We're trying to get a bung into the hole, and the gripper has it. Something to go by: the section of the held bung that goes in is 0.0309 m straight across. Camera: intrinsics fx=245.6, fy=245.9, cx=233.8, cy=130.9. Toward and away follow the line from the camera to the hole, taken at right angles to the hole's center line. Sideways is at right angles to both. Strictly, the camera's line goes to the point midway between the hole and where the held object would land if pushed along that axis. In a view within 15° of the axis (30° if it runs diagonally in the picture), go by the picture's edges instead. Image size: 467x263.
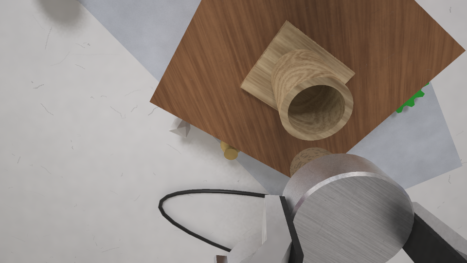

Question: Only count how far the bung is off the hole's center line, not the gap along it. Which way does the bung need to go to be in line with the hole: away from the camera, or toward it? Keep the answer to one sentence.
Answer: It needs to go toward the camera.
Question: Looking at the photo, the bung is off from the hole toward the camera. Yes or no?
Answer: No
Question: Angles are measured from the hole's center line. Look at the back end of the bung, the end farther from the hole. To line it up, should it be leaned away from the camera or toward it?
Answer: Away
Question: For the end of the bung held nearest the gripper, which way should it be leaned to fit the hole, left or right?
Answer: left
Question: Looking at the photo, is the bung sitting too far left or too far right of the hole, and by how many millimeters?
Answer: Too far left, 13 mm
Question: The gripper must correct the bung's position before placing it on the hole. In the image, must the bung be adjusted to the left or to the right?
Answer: To the right
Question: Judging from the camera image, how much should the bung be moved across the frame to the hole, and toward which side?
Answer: 13 mm toward the right
